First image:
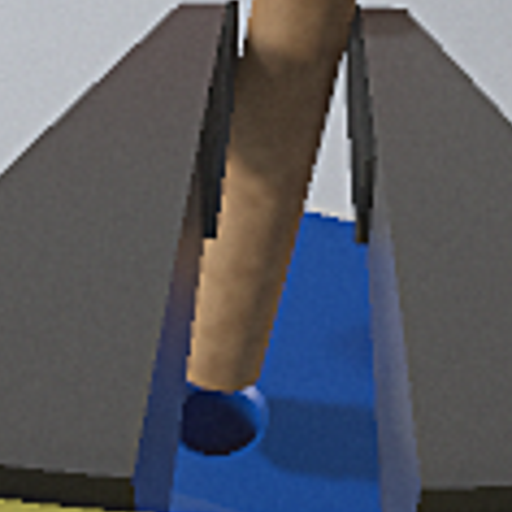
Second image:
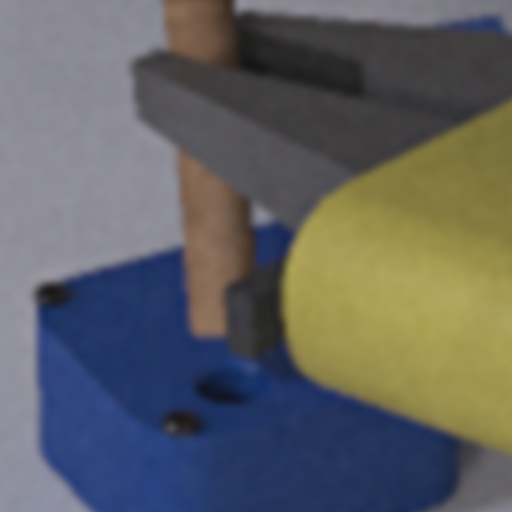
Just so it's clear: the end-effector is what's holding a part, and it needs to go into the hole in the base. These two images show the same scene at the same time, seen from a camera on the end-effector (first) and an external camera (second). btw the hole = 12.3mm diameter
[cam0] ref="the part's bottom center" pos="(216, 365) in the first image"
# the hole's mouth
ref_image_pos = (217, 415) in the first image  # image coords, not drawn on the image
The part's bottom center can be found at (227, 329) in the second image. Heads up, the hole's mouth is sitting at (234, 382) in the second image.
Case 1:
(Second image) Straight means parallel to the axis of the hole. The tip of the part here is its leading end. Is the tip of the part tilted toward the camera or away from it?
toward

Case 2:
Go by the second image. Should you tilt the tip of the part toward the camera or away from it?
away
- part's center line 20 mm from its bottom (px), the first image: (248, 237)
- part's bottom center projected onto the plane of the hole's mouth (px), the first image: (218, 406)
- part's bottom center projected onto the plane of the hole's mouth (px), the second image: (227, 378)

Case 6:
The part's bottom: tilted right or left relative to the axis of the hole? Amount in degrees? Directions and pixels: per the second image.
5° right

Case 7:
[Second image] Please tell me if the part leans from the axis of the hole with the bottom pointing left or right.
right

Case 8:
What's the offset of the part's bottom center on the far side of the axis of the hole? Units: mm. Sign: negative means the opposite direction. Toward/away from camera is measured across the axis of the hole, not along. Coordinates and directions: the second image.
1

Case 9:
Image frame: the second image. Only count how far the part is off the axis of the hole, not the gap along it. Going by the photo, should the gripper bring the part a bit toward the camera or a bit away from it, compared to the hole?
A bit toward the camera, 1 mm.
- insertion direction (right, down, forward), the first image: [0.00, 0.85, 0.52]
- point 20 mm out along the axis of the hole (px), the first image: (213, 325)
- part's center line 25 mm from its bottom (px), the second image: (214, 182)
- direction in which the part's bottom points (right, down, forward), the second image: [0.07, 0.99, 0.11]

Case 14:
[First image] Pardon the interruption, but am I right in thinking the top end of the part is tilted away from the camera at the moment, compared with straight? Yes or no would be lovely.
Yes
